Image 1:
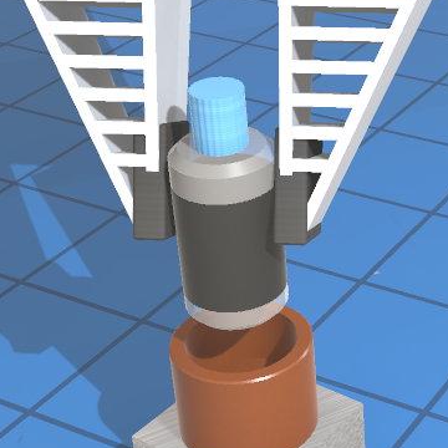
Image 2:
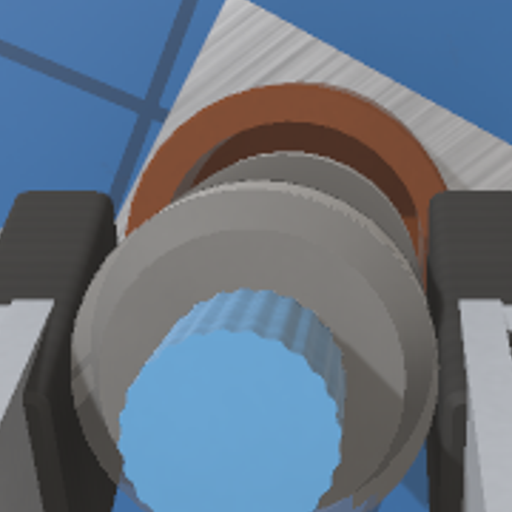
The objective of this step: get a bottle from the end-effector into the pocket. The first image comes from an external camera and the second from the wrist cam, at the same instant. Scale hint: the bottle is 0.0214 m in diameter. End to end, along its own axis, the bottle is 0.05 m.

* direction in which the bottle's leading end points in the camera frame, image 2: [0.00, -0.20, 0.98]
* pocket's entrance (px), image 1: [241, 338]
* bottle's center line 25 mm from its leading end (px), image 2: [268, 335]
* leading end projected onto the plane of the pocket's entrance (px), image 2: [295, 264]

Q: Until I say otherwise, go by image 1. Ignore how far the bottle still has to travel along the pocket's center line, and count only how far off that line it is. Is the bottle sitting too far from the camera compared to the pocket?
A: Yes
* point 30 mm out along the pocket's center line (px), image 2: [267, 315]

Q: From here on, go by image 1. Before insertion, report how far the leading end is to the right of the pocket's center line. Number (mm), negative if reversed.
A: 0.0
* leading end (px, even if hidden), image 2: [290, 277]
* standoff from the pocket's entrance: 7.7 mm
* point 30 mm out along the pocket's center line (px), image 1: [229, 216]
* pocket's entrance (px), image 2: [292, 255]
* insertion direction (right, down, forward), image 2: [0.00, -0.20, 0.98]
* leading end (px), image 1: [237, 306]
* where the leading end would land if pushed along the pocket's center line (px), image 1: [240, 336]

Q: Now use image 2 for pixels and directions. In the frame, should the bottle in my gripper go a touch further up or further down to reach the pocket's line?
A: up
